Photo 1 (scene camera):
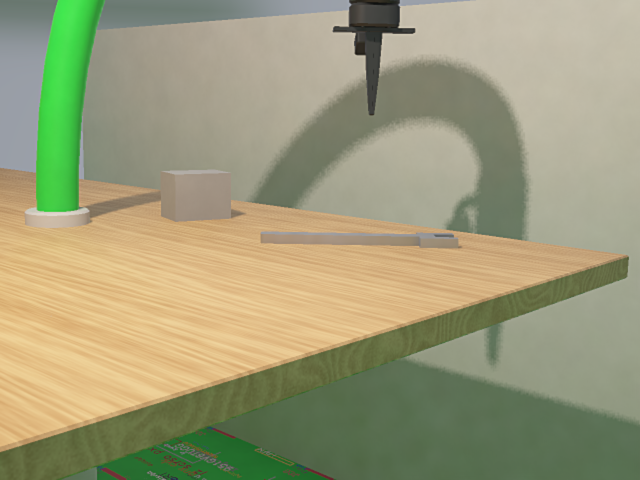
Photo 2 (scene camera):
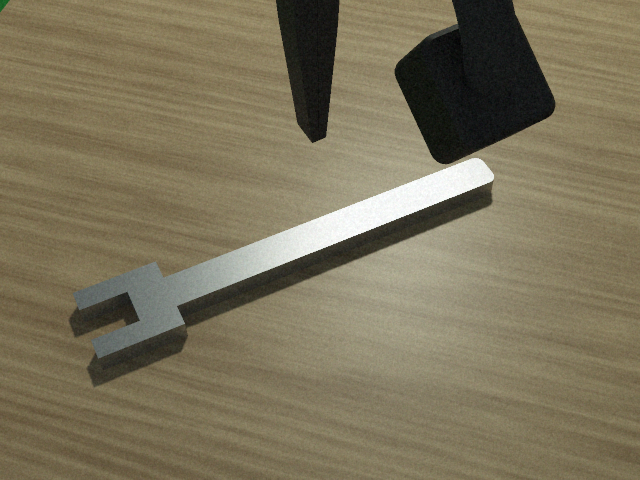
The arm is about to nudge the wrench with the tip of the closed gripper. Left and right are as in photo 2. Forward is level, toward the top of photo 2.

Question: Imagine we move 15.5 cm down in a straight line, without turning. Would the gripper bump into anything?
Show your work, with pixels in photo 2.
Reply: Path of the gripper's tip: (311, 133) to (318, 337)
Height above the table: 16.5 cm to 1.0 cm
Nothing is in the way.
Answer: No.
